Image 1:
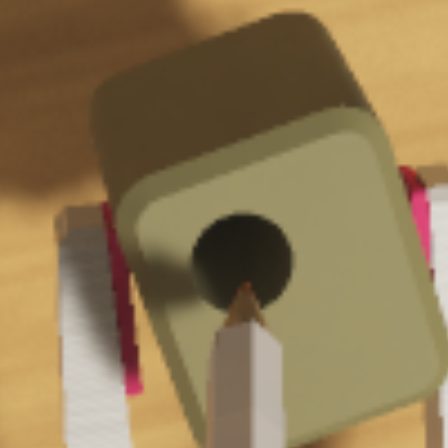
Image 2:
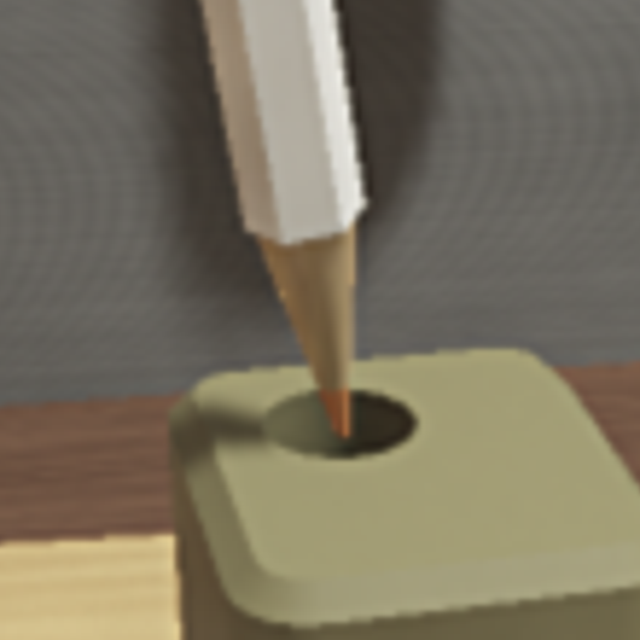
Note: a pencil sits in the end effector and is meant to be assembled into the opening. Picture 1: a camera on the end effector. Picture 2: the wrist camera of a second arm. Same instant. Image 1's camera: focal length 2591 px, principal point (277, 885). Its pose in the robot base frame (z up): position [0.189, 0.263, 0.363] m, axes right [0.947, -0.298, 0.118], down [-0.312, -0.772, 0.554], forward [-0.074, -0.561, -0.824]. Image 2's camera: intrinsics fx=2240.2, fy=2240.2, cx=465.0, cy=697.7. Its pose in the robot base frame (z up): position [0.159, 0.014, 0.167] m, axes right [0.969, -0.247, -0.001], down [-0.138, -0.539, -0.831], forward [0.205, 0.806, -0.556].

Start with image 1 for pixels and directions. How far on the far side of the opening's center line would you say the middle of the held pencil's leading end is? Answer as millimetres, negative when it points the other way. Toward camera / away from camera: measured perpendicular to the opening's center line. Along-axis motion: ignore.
2
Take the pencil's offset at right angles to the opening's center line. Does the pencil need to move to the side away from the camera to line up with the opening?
No
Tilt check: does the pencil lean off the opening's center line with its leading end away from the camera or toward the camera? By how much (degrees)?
Toward, 1°
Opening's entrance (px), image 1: (241, 264)
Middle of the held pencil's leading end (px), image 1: (245, 285)
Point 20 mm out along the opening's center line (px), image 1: (266, 332)
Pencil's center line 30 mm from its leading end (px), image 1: (244, 413)
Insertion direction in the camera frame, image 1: [-0.14, -0.55, 0.83]
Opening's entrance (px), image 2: (339, 422)
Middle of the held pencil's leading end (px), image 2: (342, 434)
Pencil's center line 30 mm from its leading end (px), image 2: (271, 27)
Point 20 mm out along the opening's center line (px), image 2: (337, 155)
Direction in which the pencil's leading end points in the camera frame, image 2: [0.12, 0.79, 0.60]
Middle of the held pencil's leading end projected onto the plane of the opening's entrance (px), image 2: (342, 437)
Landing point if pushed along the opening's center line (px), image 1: (245, 284)
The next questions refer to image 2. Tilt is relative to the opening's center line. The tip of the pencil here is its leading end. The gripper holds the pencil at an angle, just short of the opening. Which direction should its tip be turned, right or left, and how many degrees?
Left, 8 degrees
